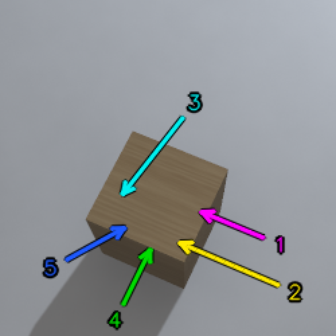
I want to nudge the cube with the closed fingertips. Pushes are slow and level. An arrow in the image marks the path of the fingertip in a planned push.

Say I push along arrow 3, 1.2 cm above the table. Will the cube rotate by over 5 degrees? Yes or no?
Yes
